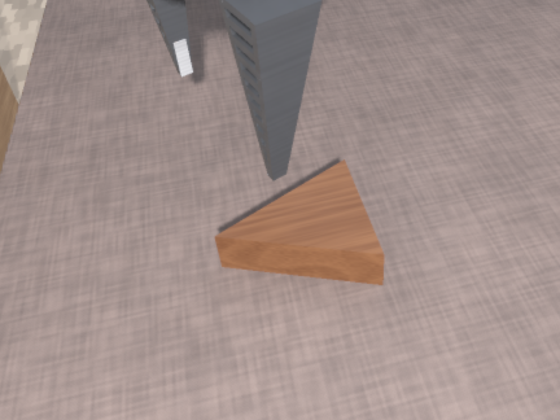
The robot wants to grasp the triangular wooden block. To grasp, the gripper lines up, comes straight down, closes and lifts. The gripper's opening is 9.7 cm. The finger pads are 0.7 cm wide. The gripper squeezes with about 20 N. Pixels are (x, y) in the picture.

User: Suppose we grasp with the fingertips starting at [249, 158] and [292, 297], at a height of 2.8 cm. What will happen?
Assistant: The fingers miss it, and close on air.
